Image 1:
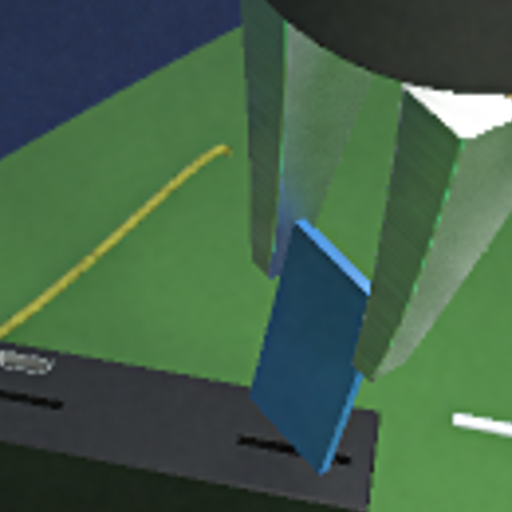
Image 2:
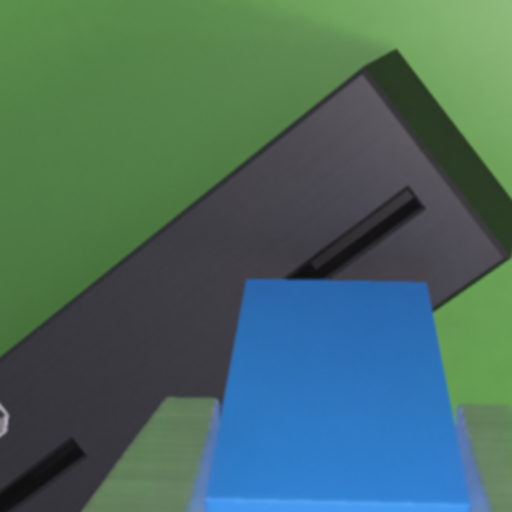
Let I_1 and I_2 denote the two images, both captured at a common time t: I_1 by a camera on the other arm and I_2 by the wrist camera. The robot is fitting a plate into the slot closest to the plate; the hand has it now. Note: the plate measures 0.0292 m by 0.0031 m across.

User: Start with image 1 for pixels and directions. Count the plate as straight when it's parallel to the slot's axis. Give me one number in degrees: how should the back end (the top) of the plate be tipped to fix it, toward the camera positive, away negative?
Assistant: -11.6°
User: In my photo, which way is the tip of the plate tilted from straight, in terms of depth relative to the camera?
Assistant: Away from the camera
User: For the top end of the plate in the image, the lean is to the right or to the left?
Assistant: right
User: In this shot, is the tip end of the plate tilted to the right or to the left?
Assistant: It's tilted to the left.
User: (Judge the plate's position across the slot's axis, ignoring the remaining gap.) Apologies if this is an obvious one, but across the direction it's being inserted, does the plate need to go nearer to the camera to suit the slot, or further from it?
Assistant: further
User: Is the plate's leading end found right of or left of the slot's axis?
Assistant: left
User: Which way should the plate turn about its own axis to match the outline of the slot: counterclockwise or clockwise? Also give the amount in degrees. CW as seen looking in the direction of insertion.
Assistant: 40.3° counterclockwise
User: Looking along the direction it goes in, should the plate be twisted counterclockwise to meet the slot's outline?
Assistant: Yes.
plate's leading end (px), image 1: [287, 433]
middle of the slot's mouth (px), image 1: [295, 448]
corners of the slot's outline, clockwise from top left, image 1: [241, 433], [350, 454], [349, 463], [239, 442]
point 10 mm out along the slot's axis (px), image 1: [300, 421]
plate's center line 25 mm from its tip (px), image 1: [306, 376]
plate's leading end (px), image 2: [336, 288]
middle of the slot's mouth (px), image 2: [344, 250]
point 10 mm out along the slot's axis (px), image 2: [333, 265]
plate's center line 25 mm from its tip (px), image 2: [336, 353]
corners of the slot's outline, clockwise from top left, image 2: [271, 291], [407, 190], [420, 208], [284, 308]
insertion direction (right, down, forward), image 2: [0.22, -0.24, 0.95]
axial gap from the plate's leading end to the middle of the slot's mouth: 8.2 mm
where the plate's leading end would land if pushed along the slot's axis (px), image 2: [345, 276]
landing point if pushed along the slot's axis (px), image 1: [283, 455]
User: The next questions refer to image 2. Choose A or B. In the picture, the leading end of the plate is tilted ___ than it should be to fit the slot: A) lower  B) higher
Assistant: B
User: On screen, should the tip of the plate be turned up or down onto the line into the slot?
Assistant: down
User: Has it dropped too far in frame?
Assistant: Yes
